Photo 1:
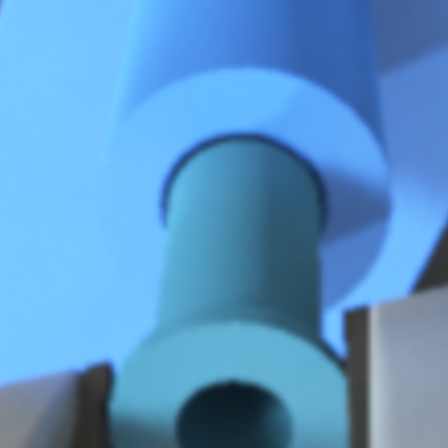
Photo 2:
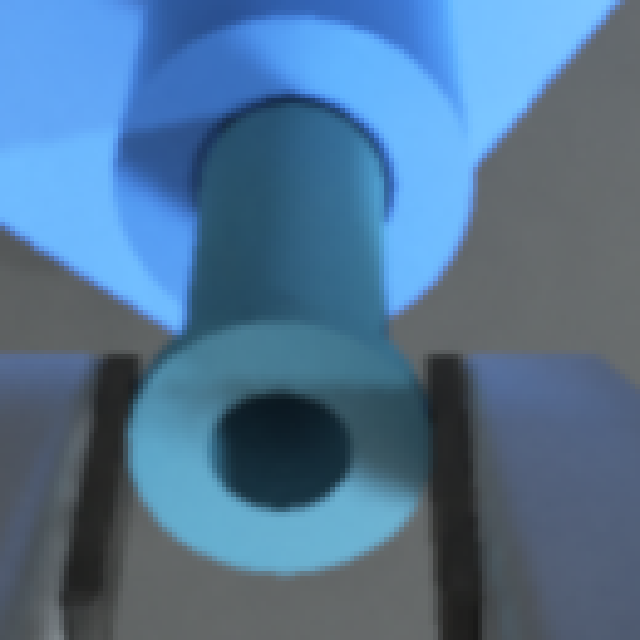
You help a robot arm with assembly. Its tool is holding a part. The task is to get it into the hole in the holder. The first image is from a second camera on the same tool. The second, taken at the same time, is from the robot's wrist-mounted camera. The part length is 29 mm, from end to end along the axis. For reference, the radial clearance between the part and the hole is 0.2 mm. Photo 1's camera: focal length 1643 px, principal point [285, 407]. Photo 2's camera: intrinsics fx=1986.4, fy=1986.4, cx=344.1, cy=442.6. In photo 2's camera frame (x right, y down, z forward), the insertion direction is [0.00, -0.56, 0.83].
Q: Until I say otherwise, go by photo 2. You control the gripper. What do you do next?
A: It's lined up and straight, so slide it straight in.
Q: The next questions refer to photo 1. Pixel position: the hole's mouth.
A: [244, 207]
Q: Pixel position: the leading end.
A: [244, 208]
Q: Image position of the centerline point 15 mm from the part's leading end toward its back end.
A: [239, 312]
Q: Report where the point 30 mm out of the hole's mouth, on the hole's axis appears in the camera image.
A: [234, 441]
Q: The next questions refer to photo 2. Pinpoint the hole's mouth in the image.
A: [292, 187]
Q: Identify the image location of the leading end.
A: [292, 187]
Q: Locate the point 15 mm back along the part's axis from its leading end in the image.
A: [287, 312]
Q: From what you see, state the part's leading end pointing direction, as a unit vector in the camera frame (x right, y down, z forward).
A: [0.00, -0.56, 0.83]
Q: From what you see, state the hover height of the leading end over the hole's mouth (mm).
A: 0
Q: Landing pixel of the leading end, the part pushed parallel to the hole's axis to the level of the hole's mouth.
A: [292, 186]
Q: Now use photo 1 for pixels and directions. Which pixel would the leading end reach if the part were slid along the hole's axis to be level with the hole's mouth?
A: [244, 207]
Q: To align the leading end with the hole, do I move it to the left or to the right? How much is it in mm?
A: 0 mm
